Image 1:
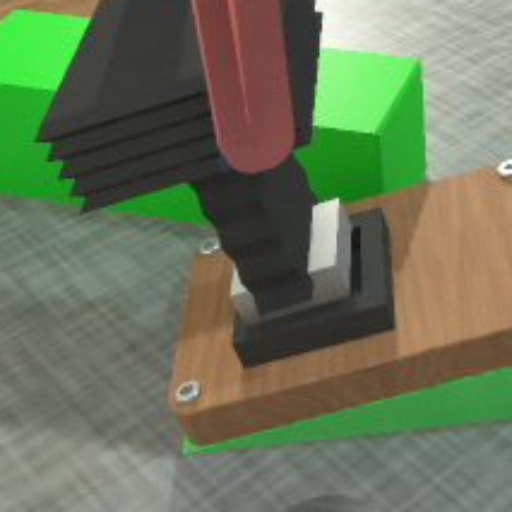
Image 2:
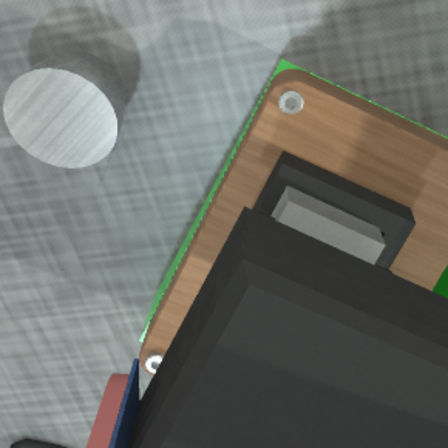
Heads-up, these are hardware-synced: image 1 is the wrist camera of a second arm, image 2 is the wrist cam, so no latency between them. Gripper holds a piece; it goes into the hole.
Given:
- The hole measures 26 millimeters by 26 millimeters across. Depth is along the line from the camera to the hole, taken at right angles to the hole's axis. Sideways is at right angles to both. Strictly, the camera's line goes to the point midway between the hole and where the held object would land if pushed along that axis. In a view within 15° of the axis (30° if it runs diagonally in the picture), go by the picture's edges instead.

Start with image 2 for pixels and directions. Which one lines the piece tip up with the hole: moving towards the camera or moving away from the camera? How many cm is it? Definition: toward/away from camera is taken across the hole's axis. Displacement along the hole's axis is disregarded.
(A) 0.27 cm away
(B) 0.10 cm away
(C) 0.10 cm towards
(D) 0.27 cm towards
A

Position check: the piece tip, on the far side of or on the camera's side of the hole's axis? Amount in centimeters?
camera's side, 0.27 cm

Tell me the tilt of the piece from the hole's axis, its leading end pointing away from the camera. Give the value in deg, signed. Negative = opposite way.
2.6

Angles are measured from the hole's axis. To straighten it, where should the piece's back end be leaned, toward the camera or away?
It should be leaned away from the camera.

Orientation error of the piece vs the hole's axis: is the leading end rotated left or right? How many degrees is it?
left, 3.0°

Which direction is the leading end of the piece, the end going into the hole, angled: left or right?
left

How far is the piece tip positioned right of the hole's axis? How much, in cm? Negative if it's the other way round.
-0.17

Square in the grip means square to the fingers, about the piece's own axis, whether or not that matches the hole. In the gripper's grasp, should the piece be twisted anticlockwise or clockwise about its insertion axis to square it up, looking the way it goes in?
Anticlockwise

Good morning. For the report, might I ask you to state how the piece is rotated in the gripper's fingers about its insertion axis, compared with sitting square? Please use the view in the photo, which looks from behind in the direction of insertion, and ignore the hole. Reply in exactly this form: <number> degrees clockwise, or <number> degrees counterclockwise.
22.2 degrees clockwise
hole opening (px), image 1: x=310, y=271
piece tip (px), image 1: x=302, y=276
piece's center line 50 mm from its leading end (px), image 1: x=218, y=113
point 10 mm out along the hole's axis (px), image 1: x=297, y=241
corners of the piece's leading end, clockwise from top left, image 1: x=259, y=259, x=351, y=231, x=348, y=296, x=250, y=325
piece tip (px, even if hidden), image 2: x=309, y=247
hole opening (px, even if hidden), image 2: x=316, y=254
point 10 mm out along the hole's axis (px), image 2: x=317, y=276
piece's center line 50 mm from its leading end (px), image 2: x=327, y=374
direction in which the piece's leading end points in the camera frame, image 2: [-0.07, -0.24, 0.97]
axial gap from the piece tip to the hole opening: 0.12 cm
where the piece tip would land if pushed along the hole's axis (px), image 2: x=309, y=245
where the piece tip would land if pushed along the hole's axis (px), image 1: x=304, y=280
